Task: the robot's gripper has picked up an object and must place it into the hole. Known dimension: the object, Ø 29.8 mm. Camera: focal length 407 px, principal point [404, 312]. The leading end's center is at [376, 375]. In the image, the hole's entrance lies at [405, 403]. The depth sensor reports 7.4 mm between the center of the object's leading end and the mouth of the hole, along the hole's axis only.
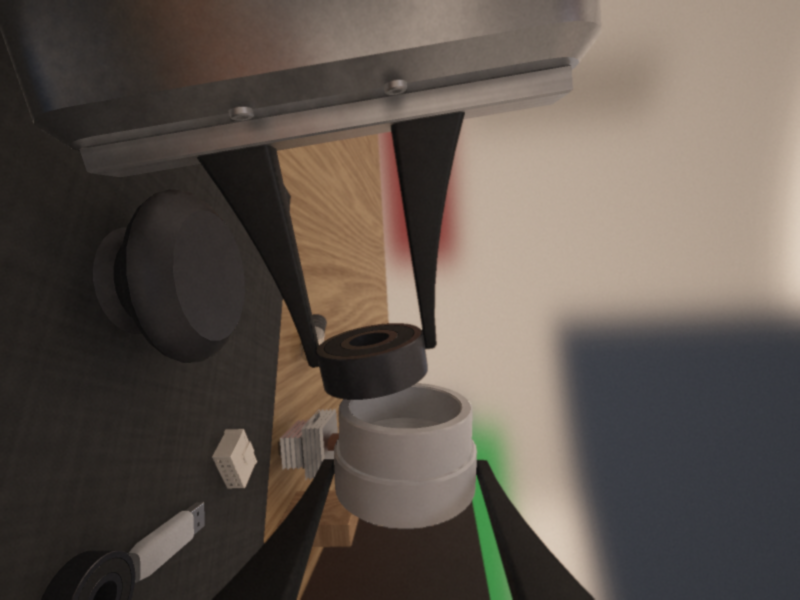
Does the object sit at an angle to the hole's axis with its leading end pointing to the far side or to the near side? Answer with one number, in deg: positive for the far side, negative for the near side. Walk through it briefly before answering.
Leading end at [376, 375]
10 mm back along its center line: [369, 341]
If it were straight, that would be at [375, 340]
The difference has a component of 0.6 px to the near side
At about 0.84 px/mm, that's 0.6 / 0.84 = 0.7 mm
Its rear end leans asin(0.7 / 10) = 4° that way, so its leading end points to the far side
Final answer: 4

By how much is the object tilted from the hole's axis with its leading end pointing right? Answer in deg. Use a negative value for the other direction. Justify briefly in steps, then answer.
Leading end at [376, 375]
10 mm back along its center line: [369, 341]
If it were straight, that would be at [375, 340]
The difference has a component of 6.0 px left
At about 3.6 px/mm, that's 6.0 / 3.6 = 1.7 mm
Its rear end leans asin(1.7 / 10) = 10° that way, so its leading end points right
Final answer: 10

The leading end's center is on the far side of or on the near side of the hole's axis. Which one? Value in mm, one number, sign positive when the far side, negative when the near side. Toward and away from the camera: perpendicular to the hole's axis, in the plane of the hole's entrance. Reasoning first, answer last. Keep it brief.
Leading end at [376, 375], hole at [405, 403]
Gap along the axis ≈ 7.4 mm
Pushed straight in, it lands at [376, 400]
Its miss has a component of 3.9 px to the far side
Scale that way ≈ 1.33 px/mm
Offset = 3.9 / 1.33 = 2.9 mm
Final answer: 2.9

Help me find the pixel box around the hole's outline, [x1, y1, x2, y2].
[350, 385, 460, 427]

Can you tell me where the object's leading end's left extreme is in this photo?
[324, 383]

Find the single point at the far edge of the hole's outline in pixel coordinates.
[403, 385]

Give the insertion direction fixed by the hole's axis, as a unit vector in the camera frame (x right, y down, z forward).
[0.00, 0.99, 0.16]

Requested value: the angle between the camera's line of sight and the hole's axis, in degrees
68

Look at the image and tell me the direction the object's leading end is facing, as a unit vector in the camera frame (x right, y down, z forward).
[0.16, 0.96, 0.24]

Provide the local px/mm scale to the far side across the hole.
1.4
